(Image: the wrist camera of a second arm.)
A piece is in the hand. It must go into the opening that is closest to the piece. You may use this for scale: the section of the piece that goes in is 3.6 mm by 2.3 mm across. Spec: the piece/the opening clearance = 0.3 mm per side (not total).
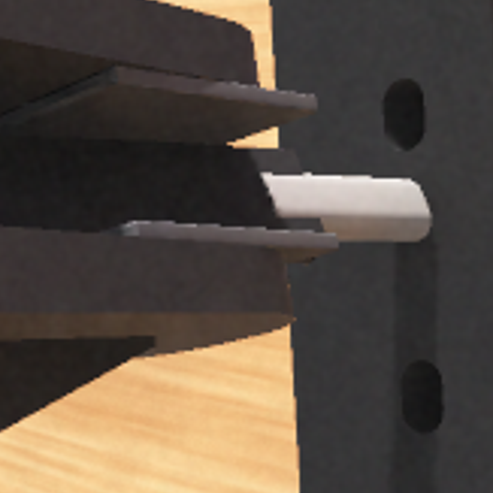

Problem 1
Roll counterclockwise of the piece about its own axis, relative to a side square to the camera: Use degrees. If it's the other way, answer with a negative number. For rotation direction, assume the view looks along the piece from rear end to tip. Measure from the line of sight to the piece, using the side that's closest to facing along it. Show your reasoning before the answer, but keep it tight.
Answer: Across its tip, its midline runs from [401, 183] to [423, 238]
Square to the camera, that would run from [414, 178] to [410, 242]
So it's rolled about 33° counterclockwise
=> 33

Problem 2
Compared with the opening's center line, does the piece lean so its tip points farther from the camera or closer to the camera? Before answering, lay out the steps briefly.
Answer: If it were straight, the piece would be seen about 36° from end-on
It's seen about 44° from end-on
Its rear end leans 44 - 36 = 8° farther from the camera, so its tip points closer to the camera
=> closer

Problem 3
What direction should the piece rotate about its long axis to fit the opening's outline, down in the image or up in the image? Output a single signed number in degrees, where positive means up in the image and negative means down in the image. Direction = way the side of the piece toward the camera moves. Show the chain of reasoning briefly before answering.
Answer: Across its tip, its midline runs from [401, 183] to [423, 238]
Matched to the opening, that would run from [410, 178] to [414, 242]
So it's rolled about 23° up in the image
=> -23

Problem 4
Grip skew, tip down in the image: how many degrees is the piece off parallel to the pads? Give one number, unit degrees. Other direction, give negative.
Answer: 1

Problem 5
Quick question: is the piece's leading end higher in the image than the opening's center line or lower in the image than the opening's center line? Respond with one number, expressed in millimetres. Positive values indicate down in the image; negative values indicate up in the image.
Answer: 5.2

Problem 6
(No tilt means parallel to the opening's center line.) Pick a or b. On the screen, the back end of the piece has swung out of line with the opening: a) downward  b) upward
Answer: a

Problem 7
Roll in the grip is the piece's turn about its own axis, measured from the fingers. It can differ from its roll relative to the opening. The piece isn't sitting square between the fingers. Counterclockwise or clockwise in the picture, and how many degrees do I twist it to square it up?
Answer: Clockwise, 17°

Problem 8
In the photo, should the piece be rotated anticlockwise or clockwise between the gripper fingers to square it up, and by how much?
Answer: It should be rotated 17° clockwise between the fingers.

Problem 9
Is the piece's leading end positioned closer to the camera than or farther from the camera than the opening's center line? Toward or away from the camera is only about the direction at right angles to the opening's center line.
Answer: closer

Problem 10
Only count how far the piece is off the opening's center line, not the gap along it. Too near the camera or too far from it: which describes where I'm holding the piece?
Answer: Too near the camera.

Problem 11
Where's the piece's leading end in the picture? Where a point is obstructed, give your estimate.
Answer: [412, 210]

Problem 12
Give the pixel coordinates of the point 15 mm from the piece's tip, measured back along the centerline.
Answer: [202, 202]

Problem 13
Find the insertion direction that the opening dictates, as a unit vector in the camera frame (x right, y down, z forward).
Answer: [0.77, -0.02, 0.64]

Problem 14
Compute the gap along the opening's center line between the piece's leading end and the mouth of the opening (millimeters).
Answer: 0.3

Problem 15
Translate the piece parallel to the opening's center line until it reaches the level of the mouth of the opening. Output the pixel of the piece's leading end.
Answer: [416, 210]

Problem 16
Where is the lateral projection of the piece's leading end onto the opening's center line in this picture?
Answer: [400, 114]

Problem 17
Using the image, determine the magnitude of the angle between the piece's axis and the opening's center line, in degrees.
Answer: 8
